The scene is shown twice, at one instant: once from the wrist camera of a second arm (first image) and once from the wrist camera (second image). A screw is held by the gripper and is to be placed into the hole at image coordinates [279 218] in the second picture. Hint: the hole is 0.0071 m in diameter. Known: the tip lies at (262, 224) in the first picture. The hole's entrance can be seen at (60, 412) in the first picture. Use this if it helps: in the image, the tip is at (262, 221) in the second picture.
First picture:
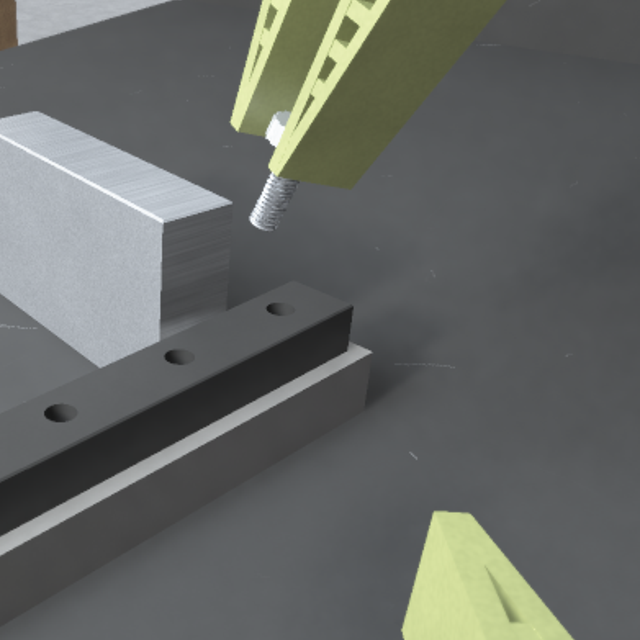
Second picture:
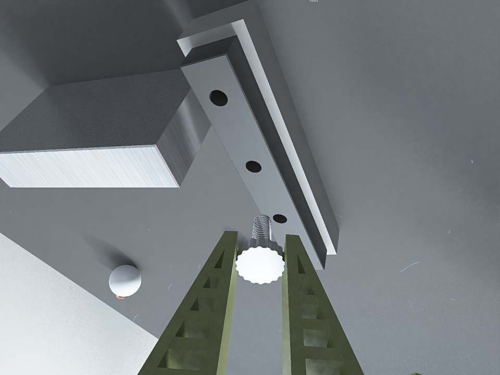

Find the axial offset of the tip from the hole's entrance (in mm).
35.5 mm
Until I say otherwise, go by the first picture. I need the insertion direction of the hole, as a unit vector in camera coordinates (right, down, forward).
[0.02, 0.86, 0.51]
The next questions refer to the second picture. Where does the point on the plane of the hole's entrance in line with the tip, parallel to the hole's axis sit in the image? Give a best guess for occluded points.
(282, 151)
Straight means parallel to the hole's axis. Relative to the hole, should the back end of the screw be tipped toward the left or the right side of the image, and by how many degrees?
Toward the left side, 8.3 degrees
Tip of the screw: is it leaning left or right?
Left.
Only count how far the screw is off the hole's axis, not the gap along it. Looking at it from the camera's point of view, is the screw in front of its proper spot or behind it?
front
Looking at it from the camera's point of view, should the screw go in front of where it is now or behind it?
behind
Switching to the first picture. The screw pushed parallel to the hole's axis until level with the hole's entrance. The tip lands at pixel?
(250, 373)
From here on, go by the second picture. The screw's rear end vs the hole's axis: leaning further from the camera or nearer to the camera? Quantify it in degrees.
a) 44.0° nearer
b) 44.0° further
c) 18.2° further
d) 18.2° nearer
d
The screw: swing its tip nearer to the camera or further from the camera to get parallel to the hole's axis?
nearer
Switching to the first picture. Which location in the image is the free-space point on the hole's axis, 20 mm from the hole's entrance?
(58, 329)
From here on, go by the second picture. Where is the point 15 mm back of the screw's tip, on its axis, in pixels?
(261, 250)
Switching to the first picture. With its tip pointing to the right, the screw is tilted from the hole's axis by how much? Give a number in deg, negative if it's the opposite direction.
-19.7
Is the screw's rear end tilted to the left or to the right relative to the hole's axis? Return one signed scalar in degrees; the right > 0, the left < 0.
19.7
